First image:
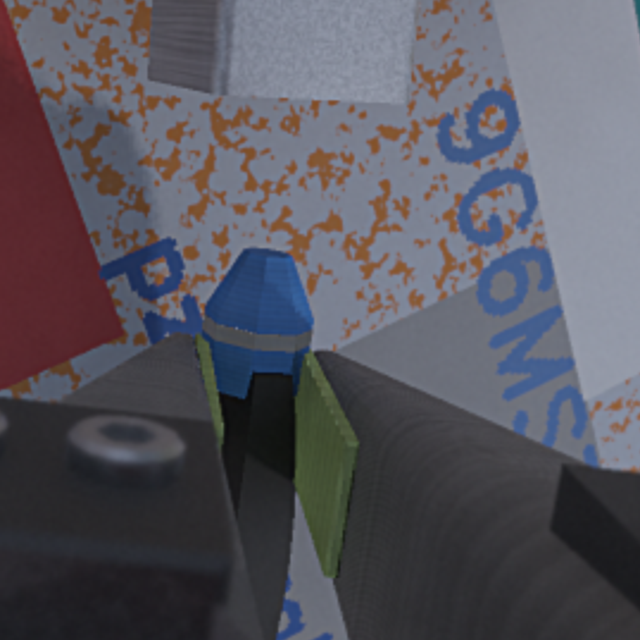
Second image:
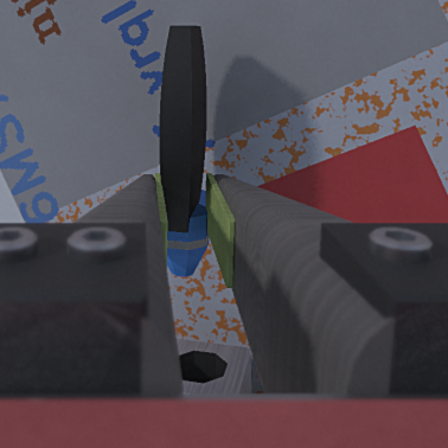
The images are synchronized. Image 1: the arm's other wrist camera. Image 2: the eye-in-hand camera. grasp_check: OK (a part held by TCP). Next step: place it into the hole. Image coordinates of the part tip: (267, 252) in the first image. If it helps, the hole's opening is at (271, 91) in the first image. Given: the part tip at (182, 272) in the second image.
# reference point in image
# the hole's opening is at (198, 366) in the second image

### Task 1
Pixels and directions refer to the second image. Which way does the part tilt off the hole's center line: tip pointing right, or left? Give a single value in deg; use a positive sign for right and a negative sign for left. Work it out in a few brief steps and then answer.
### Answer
Tip at (182, 272)
50 mm back along its center line: (185, 47)
If it were straight, that would be at (172, 48)
The difference has a component of 13.5 px right
At about 4.75 px/mm, that's 13.5 / 4.75 = 2.8 mm
Its back end leans asin(2.8 / 50) = 3° that way, so its tip points left
Answer: -3
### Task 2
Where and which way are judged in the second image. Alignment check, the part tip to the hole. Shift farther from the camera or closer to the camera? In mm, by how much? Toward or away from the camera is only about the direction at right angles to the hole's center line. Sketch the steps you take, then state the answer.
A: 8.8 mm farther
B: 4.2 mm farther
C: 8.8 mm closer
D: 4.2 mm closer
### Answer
The second image: tip at (182, 272), hole at (198, 366)
The first image: tip at (267, 252), hole at (271, 91)
Let g be the gap along the axis, d the offset away from the second image's camera, and s the offset to the right in the second image
s ≈ -2.6 mm
In the second image it looks 19.5 mm out along the axis: 0.85 g + 0.52 d + 0.01 s = 19.5
In the first image it looks 17.1 mm out along the axis: 1.0 g - 0.05 d + 0.01 s = 17.1
Solving: g = 17.6 mm, d = 8.8 mm
Answer: C
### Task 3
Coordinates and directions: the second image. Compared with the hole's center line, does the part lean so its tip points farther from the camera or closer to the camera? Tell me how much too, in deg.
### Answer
farther, 1°
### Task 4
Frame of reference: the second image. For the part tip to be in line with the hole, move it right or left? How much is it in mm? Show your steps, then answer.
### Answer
Tip at (182, 272), hole at (198, 366)
Gap along the axis ≈ 17.6 mm
Pushed straight in, it lands at (185, 344)
Its miss has a component of 11.6 px left
Scale that way ≈ 4.52 px/mm
Offset = 11.6 / 4.52 = 2.6 mm
Answer: right, 2.6 mm
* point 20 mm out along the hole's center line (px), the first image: (254, 292)
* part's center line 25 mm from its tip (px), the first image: (236, 473)
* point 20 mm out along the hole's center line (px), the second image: (194, 277)
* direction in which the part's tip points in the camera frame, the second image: [0.00, 0.99, 0.17]
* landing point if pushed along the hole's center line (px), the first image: (282, 87)
